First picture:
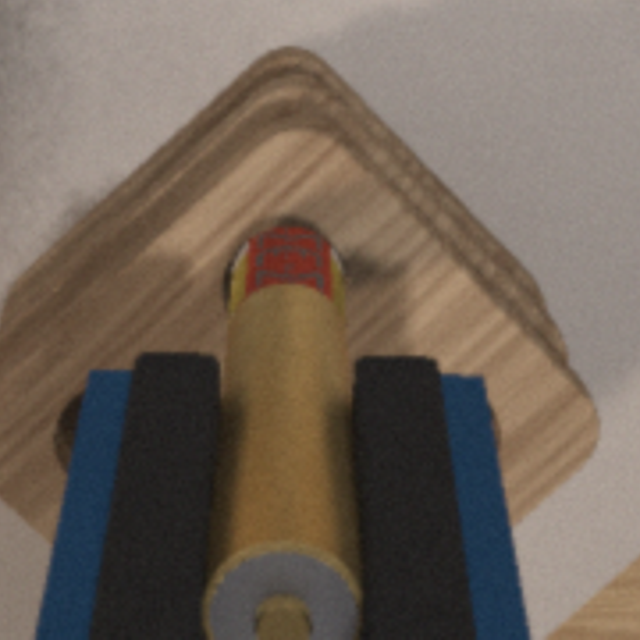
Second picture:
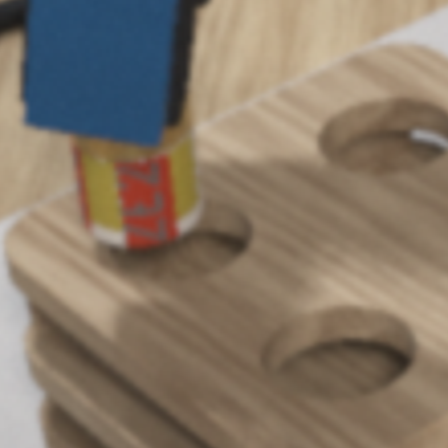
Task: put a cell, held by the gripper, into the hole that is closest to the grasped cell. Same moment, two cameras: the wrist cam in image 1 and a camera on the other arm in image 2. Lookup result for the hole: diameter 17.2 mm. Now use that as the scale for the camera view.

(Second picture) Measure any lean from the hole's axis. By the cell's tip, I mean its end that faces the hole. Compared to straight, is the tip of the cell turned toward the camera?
No
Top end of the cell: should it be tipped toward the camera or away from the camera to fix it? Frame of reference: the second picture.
away
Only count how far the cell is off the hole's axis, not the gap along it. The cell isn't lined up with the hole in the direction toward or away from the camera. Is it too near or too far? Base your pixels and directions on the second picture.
Too far
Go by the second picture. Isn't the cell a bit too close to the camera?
No
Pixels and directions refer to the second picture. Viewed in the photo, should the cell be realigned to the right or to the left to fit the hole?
Right
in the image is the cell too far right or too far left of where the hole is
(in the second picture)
too far left
